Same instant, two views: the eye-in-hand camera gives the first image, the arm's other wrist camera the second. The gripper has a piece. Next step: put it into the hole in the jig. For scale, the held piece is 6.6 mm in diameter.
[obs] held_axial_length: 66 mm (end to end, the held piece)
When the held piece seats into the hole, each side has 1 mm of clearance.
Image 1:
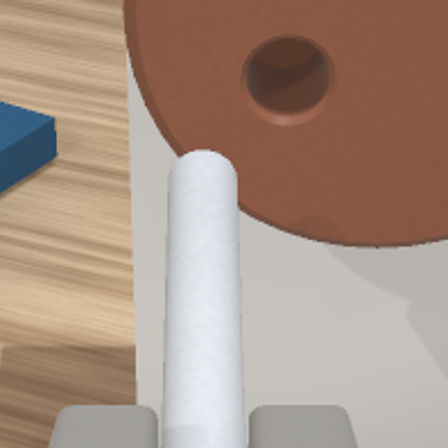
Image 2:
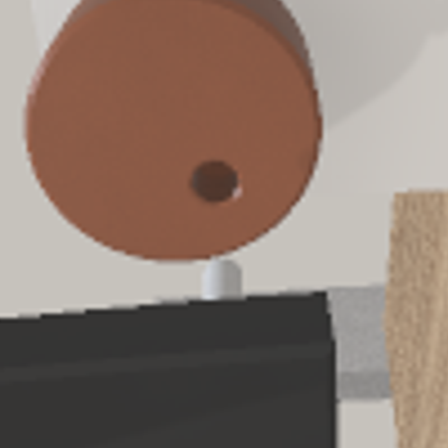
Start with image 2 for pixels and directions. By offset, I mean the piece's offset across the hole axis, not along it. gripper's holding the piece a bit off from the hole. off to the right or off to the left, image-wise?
to the right

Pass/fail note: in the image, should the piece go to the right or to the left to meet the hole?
To the left

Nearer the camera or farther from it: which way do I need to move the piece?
Nearer the camera.
